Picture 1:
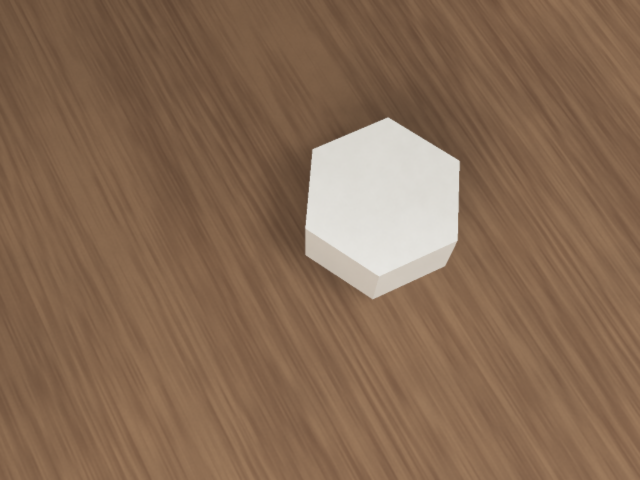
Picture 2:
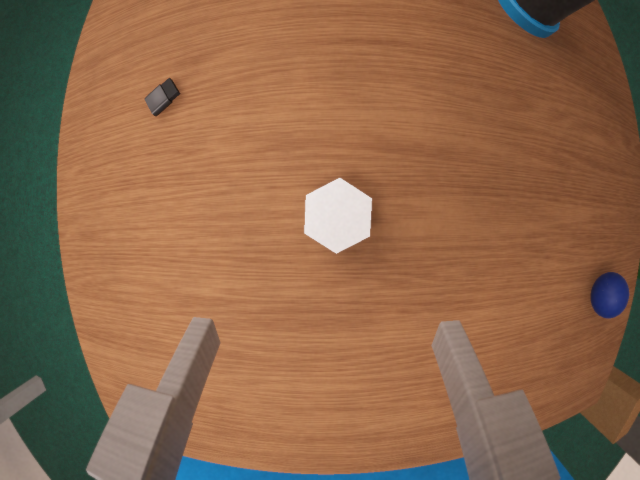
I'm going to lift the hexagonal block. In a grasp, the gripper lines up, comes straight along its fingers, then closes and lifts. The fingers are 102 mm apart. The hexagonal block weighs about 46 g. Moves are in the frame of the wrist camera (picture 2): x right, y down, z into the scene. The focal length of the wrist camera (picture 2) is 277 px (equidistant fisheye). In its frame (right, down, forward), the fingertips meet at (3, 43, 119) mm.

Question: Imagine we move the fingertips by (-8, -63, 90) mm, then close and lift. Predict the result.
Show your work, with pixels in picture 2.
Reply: Open fingertips: (247, 214) and (379, 215)
Their height above the table: 16 mm
Way in: clear.
The fingers overlap it by 13 mm from their tips.
Width at the pads: 47 mm
Once gripped, the pads press on it head-on.
Weight: about 46 g
Center of mass: (337, 215)
The pads can hold that.
Answer: It's held firmly, and lifts cleanly.

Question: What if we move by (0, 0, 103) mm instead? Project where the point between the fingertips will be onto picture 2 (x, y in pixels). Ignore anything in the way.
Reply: (323, 293)

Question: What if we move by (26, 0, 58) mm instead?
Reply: (364, 305)

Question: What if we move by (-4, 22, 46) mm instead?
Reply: (317, 344)

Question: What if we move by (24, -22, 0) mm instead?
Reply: (379, 288)
